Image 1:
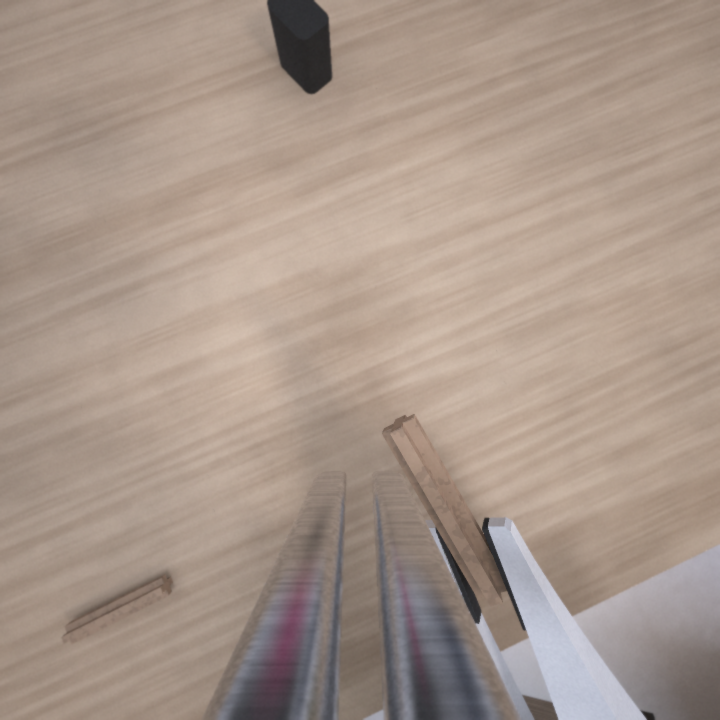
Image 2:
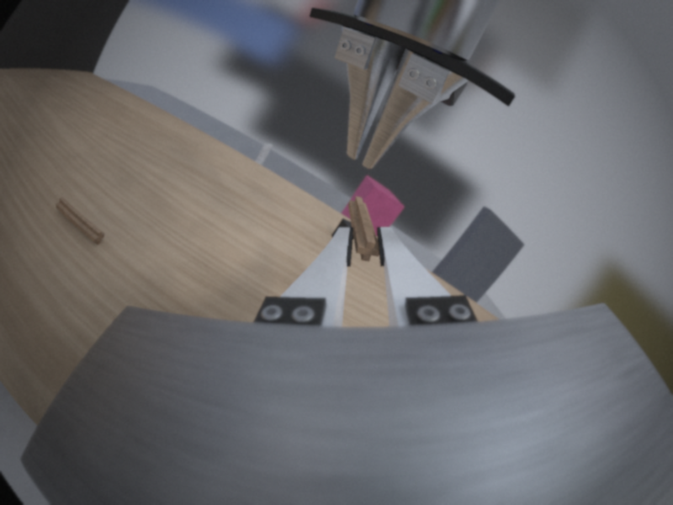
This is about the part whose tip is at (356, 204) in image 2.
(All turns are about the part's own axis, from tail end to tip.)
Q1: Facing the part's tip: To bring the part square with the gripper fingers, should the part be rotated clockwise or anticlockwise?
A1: clockwise
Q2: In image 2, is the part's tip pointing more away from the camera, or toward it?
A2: away
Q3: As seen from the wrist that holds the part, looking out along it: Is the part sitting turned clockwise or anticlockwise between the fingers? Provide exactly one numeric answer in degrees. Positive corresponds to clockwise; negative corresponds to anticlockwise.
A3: 15.7
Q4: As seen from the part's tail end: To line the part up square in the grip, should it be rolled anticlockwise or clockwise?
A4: anticlockwise
